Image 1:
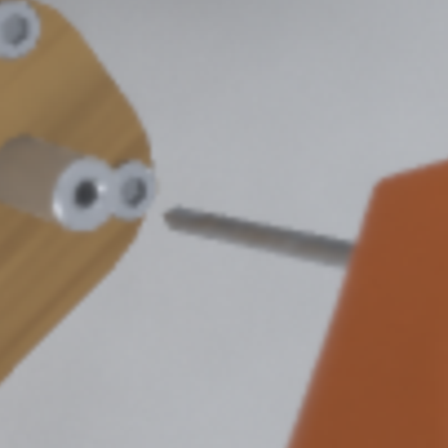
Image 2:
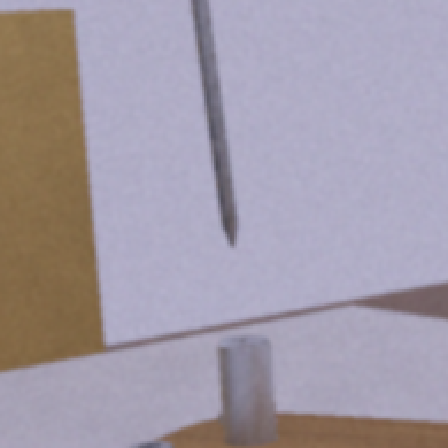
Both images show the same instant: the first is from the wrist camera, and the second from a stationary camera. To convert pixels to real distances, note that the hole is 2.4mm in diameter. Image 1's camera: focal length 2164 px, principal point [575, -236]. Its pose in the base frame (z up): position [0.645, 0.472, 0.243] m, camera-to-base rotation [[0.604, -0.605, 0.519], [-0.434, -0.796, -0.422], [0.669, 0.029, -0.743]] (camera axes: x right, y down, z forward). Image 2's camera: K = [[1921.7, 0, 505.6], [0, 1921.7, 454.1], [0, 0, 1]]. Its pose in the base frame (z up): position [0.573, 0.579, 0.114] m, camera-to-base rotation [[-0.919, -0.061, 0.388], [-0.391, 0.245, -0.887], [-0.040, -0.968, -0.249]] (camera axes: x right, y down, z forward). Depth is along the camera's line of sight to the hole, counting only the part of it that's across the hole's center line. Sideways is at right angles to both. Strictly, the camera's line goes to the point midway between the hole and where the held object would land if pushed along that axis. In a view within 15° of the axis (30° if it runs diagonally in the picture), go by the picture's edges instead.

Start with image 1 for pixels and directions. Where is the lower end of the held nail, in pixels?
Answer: [164, 216]

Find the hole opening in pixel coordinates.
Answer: [88, 195]

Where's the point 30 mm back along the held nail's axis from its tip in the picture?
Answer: [305, 246]

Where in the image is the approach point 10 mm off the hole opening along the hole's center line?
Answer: [146, 215]

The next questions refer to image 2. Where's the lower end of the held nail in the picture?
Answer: [233, 247]

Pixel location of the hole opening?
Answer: [243, 339]

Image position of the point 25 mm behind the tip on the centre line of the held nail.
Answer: [206, 48]

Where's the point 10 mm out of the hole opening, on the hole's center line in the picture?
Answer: [237, 259]

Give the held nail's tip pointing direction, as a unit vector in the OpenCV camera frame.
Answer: [0.06, 0.89, 0.46]

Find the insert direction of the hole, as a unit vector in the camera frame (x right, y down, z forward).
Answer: [0.04, 0.97, 0.25]

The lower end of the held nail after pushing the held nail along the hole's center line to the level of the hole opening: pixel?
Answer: [240, 338]

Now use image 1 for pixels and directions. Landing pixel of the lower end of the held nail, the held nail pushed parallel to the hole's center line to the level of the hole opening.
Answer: [98, 193]

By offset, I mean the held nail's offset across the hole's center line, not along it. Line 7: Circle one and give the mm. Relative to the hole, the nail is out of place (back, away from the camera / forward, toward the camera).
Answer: Back, away from the camera, 1 mm

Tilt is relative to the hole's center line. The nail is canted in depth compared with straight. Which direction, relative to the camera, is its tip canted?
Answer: Away from the camera

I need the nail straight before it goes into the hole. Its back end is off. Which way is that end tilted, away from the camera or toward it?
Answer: Toward the camera.

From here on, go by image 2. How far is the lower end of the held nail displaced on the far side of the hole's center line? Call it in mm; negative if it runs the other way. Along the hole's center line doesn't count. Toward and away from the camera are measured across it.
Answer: 1

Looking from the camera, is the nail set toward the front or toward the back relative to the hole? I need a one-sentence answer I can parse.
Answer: It is set toward the back.
